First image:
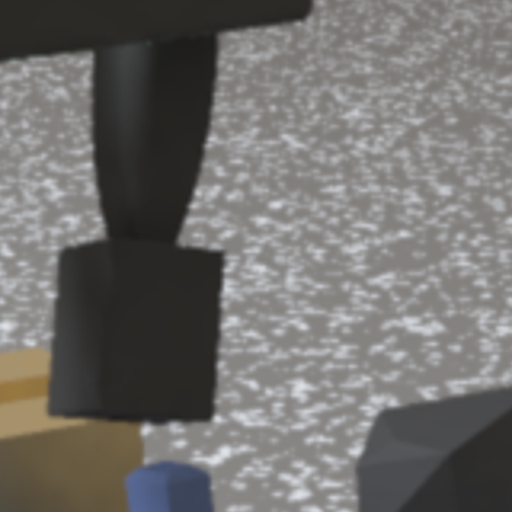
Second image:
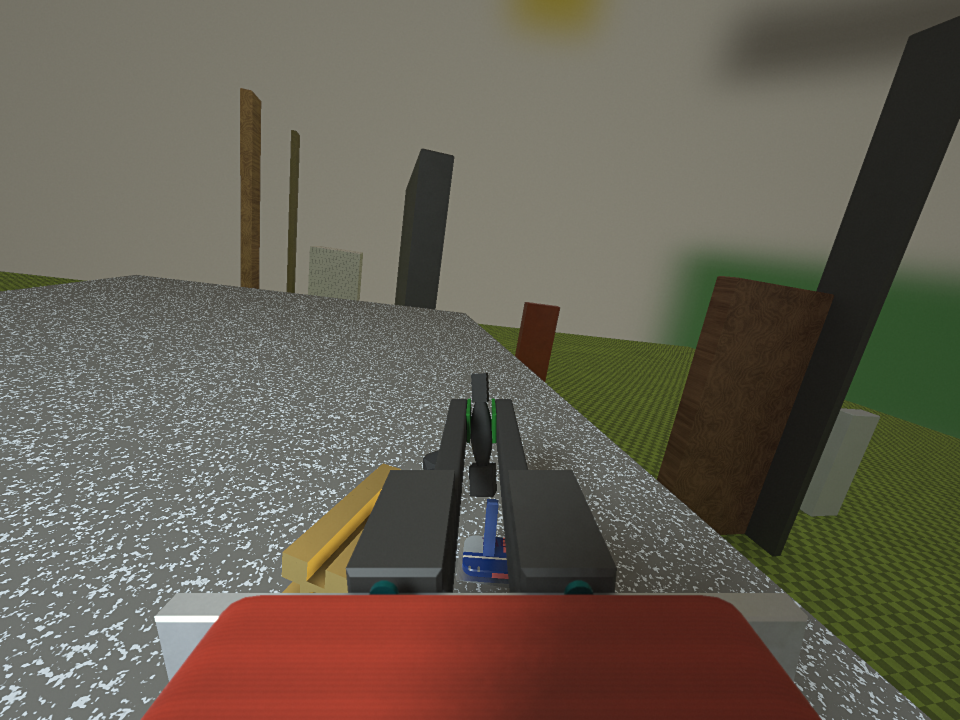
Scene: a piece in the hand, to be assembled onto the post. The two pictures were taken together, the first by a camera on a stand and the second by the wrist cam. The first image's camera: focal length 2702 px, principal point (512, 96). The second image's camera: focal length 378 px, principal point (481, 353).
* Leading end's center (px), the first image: (129, 419)
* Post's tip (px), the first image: (166, 466)
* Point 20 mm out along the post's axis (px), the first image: (135, 213)
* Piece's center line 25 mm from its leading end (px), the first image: (151, 107)
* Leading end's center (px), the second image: (483, 493)
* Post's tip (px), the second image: (492, 500)
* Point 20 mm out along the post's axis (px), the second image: (495, 463)
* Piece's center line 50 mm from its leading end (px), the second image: (480, 388)
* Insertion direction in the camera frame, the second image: [-0.07, 0.97, 0.24]
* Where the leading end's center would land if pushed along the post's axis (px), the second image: (483, 499)
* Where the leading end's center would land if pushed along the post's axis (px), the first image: (134, 460)
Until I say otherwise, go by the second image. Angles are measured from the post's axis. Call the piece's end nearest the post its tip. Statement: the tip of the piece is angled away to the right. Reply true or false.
true
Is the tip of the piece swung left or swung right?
It's swung right.
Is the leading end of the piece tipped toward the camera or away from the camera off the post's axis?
Toward
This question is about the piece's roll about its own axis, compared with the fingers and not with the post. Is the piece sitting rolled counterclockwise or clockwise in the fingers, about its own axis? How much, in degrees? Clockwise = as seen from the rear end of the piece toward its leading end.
Clockwise, 12°
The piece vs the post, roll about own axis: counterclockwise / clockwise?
Clockwise
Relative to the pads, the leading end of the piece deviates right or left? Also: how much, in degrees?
Right, 2°
